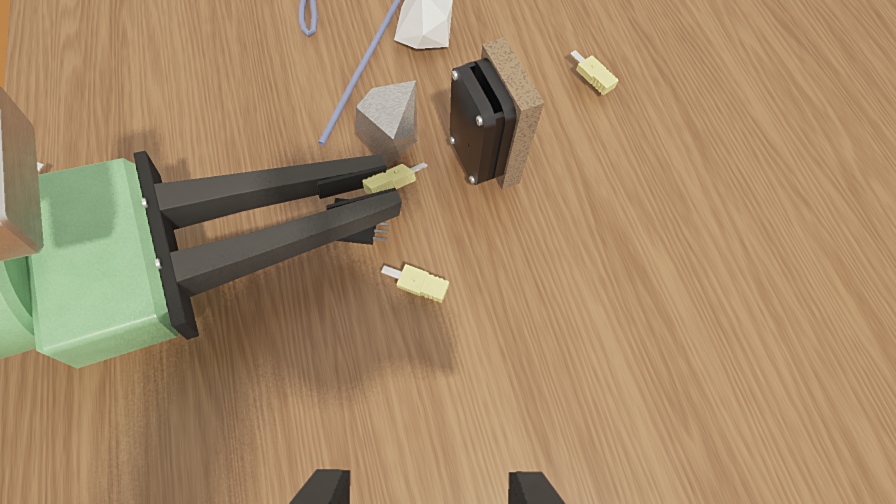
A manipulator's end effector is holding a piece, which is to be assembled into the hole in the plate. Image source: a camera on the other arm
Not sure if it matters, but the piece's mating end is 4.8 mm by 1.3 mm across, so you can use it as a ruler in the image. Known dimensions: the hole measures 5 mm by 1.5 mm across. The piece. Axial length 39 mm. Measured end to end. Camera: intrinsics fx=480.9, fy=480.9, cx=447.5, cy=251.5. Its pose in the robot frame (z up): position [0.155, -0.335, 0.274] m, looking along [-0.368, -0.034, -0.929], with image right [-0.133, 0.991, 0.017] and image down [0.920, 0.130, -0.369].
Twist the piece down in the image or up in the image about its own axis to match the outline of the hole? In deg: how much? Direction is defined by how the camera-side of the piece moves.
Hard to tell from this view: probably between 1° down and 57° down. A closer look or another angle would help.
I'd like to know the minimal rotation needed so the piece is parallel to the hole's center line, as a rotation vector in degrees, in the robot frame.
[9, 6, -11]
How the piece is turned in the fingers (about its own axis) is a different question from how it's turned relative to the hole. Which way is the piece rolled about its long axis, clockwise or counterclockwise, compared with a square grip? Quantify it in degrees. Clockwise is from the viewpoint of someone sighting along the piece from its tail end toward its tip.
Can't tell exactly from this view: probably between 13° clockwise and 43° counterclockwise. A closer look or another angle would help.
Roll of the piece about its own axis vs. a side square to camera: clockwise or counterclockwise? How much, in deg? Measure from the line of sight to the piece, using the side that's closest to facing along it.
Can't tell exactly from this view: somewhere between 60° clockwise and 4° clockwise. A closer look or another angle would help.
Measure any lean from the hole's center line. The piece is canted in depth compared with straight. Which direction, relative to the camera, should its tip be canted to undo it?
Toward the camera
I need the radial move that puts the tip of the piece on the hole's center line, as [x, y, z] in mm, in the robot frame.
[3.2, 1.9, 8.7]
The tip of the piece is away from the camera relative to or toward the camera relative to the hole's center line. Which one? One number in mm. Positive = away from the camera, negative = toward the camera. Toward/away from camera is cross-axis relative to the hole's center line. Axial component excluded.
9.3
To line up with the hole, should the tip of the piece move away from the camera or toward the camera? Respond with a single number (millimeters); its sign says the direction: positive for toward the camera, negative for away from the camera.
9.3
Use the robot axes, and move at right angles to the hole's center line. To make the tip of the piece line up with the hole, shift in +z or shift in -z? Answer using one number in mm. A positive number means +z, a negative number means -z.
8.7
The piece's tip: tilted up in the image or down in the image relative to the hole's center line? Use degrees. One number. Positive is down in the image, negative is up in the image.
-4
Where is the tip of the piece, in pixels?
(425, 164)
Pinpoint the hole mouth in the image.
(469, 146)
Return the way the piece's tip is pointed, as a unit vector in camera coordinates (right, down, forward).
[0.81, -0.44, 0.39]
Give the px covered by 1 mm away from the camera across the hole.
0.5
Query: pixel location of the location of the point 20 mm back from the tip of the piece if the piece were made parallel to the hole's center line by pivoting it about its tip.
(393, 175)
